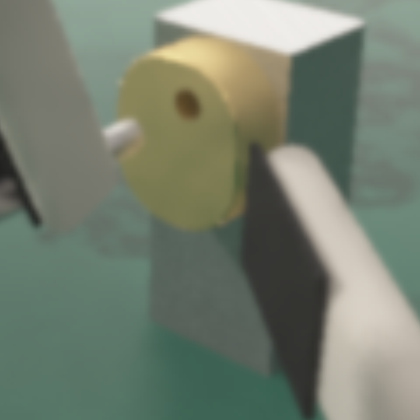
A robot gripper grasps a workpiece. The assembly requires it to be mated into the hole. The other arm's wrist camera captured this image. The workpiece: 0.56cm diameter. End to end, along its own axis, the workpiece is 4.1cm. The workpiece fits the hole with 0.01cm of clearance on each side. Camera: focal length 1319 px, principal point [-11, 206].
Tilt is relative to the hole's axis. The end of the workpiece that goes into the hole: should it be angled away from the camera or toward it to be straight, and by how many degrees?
Toward the camera, 4°

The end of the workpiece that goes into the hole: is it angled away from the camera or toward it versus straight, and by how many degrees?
Away from the camera, 4°

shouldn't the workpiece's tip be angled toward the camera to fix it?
yes

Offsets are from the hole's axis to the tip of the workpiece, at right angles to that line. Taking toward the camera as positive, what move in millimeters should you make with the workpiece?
3.4 mm

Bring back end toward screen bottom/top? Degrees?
Toward screen top, 2°

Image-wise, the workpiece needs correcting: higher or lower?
Higher
